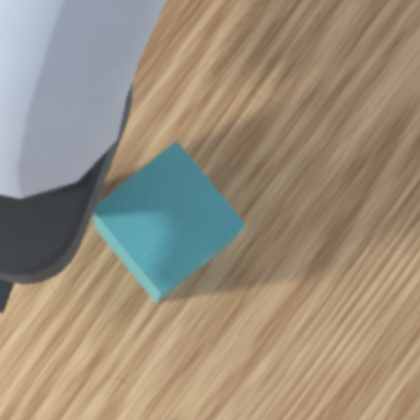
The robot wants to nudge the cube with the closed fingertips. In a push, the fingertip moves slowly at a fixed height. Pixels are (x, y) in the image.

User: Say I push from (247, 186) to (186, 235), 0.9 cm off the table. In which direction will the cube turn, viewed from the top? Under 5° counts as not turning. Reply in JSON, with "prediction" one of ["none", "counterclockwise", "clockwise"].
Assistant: {"prediction": "clockwise"}
